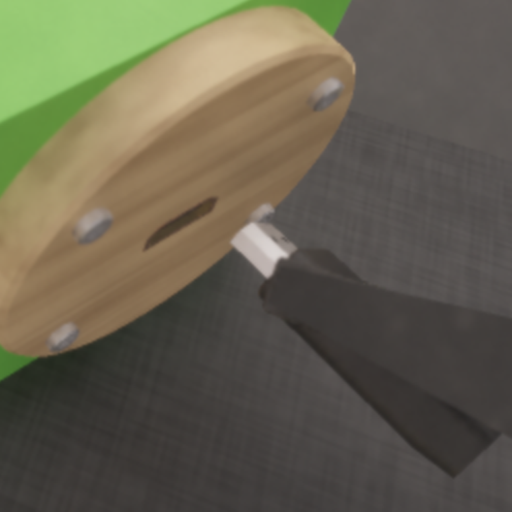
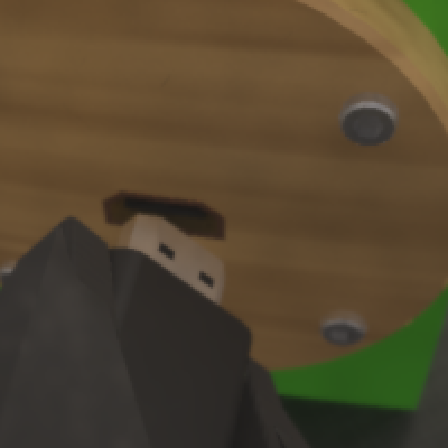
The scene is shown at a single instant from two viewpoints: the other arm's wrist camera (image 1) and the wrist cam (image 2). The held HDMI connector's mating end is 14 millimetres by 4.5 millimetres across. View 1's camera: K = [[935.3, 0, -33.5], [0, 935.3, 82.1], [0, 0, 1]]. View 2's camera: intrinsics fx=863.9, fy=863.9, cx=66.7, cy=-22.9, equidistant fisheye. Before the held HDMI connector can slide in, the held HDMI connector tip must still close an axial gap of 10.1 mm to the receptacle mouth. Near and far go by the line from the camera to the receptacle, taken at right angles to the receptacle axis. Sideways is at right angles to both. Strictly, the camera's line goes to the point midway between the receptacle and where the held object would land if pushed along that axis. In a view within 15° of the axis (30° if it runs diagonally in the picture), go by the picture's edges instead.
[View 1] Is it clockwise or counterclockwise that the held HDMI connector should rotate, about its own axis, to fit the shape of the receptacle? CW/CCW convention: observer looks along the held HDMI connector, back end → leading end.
counterclockwise
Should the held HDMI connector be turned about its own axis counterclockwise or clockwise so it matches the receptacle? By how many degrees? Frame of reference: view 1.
44° counterclockwise
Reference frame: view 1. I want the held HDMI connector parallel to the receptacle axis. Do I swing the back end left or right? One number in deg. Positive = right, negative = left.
-4
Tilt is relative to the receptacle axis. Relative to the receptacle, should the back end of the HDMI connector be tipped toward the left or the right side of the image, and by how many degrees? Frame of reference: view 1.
Toward the left side, 4 degrees
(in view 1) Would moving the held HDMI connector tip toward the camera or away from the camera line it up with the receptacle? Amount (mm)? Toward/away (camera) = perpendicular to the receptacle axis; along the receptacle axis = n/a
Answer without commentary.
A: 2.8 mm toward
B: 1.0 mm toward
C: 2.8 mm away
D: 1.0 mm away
C
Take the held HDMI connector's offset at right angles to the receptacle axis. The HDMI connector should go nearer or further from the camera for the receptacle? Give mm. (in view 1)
Further, 2.8 mm.
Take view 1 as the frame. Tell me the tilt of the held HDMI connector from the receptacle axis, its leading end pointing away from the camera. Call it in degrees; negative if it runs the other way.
0
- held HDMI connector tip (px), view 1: (252, 231)
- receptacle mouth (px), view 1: (181, 221)
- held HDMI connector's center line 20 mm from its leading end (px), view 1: (345, 319)
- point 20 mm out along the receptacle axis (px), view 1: (259, 309)
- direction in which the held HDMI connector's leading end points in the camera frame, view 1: [-0.58, -0.62, 0.53]
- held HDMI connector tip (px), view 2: (180, 246)
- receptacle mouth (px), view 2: (162, 214)
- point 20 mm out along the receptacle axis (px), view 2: (119, 335)
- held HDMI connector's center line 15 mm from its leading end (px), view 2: (154, 347)
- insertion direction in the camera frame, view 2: [0.33, -0.54, 0.78]
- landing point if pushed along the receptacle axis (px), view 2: (199, 186)
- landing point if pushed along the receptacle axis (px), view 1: (212, 188)
